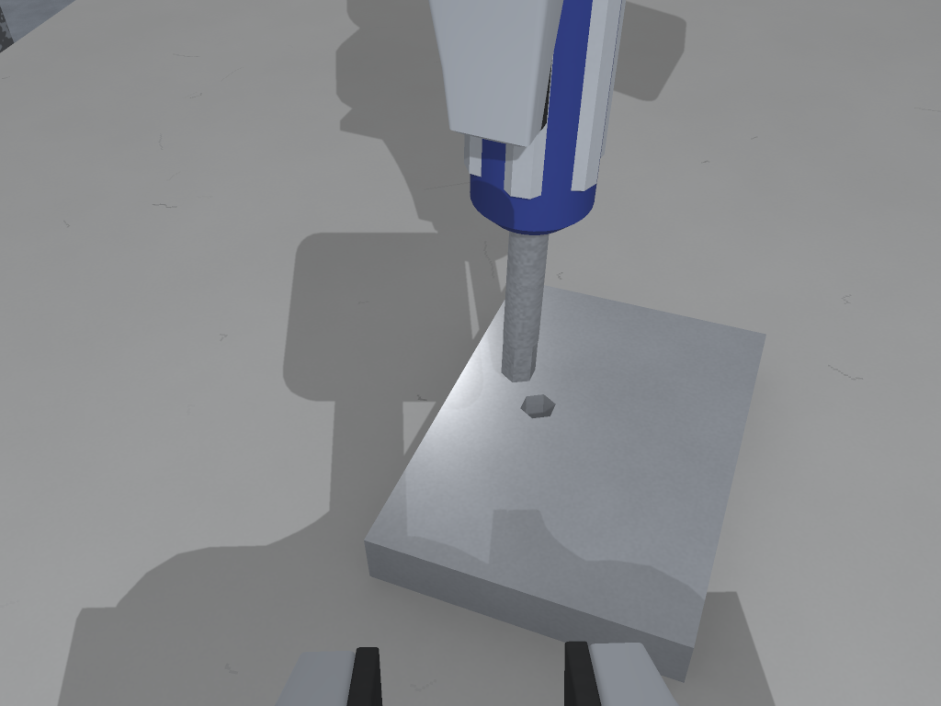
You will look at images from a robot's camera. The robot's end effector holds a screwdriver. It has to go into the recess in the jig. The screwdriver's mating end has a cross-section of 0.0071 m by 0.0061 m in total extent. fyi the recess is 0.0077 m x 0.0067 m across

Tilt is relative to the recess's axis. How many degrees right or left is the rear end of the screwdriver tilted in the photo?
2° right.
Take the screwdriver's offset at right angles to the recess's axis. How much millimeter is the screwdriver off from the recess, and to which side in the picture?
4.4 mm to the left
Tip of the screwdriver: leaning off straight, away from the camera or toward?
Away
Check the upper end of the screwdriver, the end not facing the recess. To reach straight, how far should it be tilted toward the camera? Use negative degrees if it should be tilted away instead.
-2°
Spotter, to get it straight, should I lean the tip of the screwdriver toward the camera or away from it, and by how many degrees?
Toward the camera, 2°
